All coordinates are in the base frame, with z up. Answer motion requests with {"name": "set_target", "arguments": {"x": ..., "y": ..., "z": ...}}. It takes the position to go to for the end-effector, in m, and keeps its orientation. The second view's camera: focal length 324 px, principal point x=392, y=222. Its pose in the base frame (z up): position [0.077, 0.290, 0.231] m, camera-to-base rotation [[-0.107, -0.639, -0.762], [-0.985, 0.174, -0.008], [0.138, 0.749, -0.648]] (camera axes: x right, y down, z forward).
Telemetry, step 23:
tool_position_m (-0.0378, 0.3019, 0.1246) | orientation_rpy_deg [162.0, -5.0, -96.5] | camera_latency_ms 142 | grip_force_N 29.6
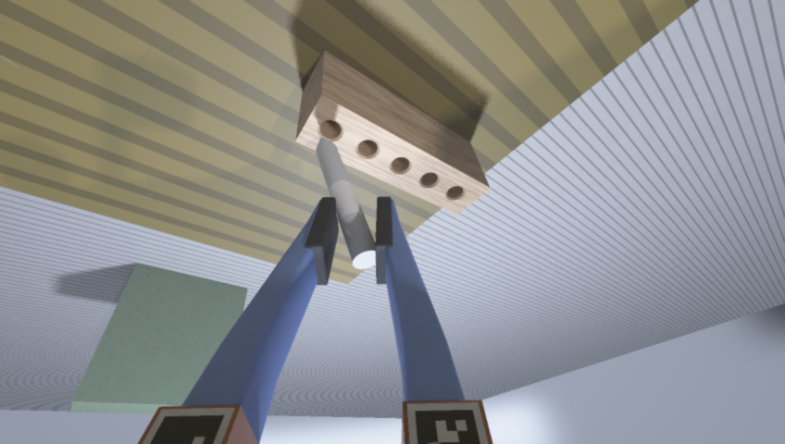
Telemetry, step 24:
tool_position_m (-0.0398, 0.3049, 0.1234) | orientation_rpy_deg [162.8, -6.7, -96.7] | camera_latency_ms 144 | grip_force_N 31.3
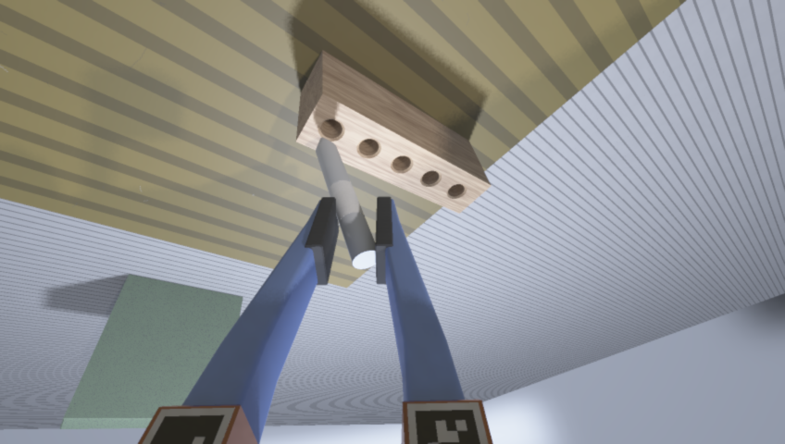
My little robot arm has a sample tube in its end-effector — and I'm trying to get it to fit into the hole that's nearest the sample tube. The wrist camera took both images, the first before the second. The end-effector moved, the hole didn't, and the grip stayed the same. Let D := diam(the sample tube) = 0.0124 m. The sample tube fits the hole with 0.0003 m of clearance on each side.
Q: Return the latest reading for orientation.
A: [162.8, -6.7, -96.7]

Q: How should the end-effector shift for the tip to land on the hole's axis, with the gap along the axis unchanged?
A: {"name": "set_target", "arguments": {"x": -0.0371, "y": 0.2987, "z": 0.1234}}
